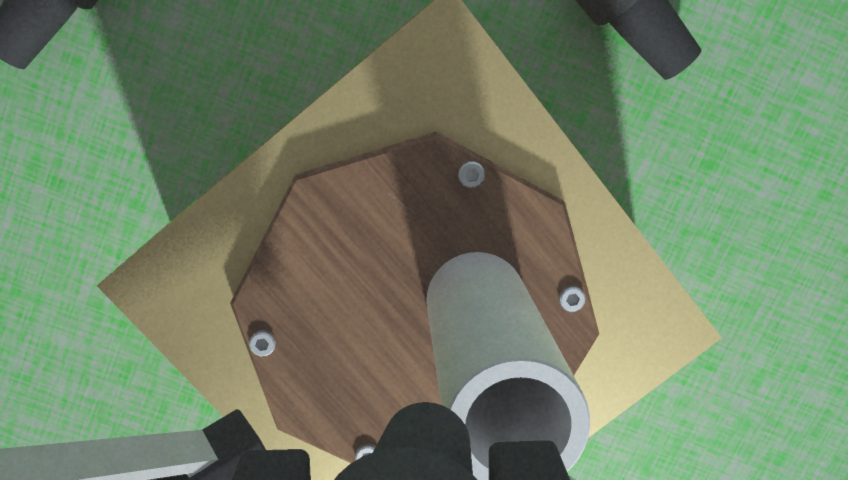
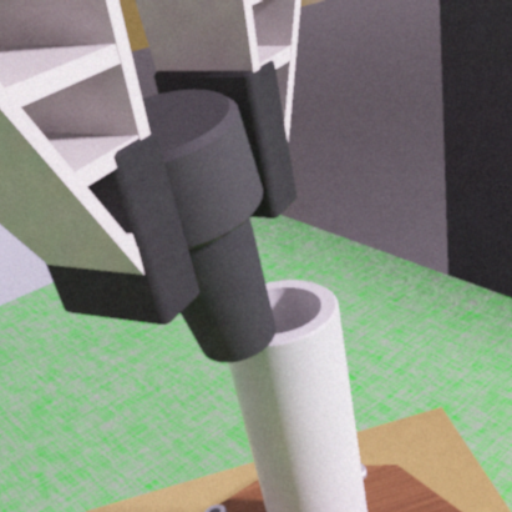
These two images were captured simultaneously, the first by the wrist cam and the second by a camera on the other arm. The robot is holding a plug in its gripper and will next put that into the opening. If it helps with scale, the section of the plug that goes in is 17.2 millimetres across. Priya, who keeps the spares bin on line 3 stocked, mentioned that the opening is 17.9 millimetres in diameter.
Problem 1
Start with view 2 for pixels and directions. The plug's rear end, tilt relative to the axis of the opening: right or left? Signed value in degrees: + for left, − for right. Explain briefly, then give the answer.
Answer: Tip at x=238, y=336
30 mm back along its center line: x=181, y=190
If it were straight, that would be at x=200, y=178
The difference has a component of 20.3 px left
At about 6.55 px/mm, that's 20.3 / 6.55 = 3.1 mm
Its rear end leans asin(3.1 / 30) = 6° that way, so its tip points right
Answer: 6

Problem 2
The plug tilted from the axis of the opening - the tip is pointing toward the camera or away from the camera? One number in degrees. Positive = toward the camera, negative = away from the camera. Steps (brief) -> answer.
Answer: Tip at x=238, y=336
30 mm back along its center line: x=181, y=190
If it were straight, that would be at x=200, y=178
The difference has a component of 6.4 px toward the camera
At about 2.3 px/mm, that's 6.4 / 2.3 = 2.8 mm
Its rear end leans asin(2.8 / 30) = 5° that way, so its tip points away from the camera
Answer: -5

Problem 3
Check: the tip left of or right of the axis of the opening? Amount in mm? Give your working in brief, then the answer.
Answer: Tip at x=238, y=336, opening at x=277, y=309
Gap along the axis ≈ 3.8 mm
Pushed straight in, it lands at x=242, y=353
Its miss has a component of 43.4 px left
Scale that way ≈ 5.22 px/mm
Offset = 43.4 / 5.22 = 8.3 mm
Answer: left, 8.3 mm

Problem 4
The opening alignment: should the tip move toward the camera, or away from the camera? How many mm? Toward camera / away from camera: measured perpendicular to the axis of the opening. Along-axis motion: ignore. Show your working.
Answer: View 2: tip at x=238, y=336, opening at x=277, y=309
View 1: tip at x=426, y=442, opening at x=518, y=427
Let g be the gap along the axis, d the offset away from view 2's camera, and s the offset to the right in view 2
s ≈ -8.3 mm
In view 2 it looks -3.4 mm out along the axis: 0.86 g + 0.51 d + 0.02 s = -3.4
In view 1 it looks -14.8 mm across the axis (right is positive): 0.96 d + 0.28 s = -14.8
Solving: g = 3.9 mm, d = -13.0 mm
Answer: away, 13.0 mm

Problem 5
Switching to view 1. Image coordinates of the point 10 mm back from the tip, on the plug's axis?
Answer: x=420, y=471

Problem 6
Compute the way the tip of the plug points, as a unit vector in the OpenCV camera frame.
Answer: [0.09, -0.21, 0.97]

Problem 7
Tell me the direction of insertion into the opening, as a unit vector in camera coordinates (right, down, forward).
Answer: [-0.04, -0.24, 0.97]

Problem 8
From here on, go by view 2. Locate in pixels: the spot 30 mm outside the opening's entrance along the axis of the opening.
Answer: x=249, y=165

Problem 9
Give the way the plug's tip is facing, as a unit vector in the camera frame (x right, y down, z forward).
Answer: [0.16, 0.73, 0.67]

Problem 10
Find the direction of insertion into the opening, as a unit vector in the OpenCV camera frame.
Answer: [0.08, 0.81, 0.59]

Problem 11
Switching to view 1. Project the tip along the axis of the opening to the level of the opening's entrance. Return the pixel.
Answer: x=425, y=432
